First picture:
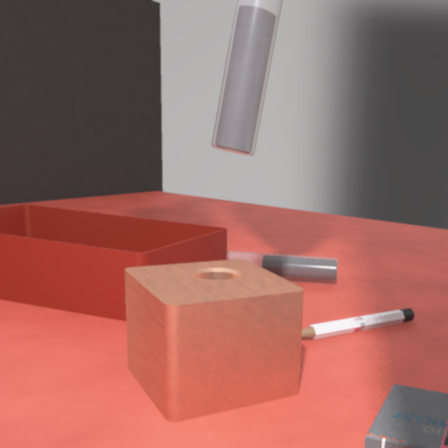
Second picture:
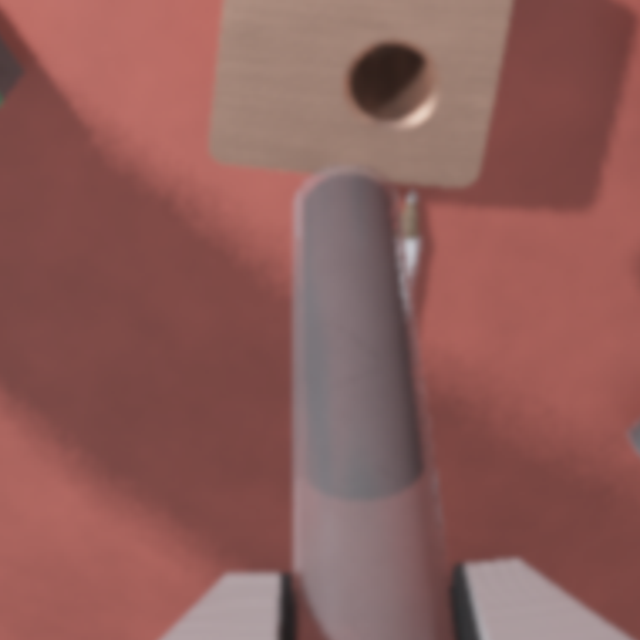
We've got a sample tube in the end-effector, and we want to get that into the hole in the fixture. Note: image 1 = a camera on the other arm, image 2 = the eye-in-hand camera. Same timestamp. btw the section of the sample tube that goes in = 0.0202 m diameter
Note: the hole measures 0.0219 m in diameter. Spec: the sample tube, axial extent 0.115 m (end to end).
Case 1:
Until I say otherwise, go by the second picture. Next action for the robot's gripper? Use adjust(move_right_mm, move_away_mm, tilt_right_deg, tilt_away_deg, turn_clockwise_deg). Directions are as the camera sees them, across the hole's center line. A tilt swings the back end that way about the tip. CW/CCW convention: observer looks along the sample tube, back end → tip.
adjust(14.2, 3.1, 2, -11, 0)

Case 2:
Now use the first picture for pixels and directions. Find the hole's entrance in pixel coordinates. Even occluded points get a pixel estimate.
[217, 273]

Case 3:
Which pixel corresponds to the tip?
[232, 151]

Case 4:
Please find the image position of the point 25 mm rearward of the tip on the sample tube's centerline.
[242, 98]

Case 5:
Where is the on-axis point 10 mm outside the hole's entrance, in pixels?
[217, 254]

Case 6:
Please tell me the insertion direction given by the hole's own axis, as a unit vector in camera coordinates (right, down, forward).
[-0.06, 0.97, 0.25]

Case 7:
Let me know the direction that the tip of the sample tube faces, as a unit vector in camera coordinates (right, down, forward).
[-0.20, 0.97, 0.12]

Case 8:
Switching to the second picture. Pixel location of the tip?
[346, 201]

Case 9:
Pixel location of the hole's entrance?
[392, 85]

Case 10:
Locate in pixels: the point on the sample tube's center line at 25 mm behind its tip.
[352, 291]

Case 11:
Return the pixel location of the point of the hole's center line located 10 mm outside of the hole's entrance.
[395, 100]

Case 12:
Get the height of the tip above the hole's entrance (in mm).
62.6

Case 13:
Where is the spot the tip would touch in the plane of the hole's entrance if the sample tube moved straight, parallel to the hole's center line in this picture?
[335, 84]

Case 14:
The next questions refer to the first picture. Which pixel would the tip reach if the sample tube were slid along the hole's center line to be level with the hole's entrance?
[230, 280]
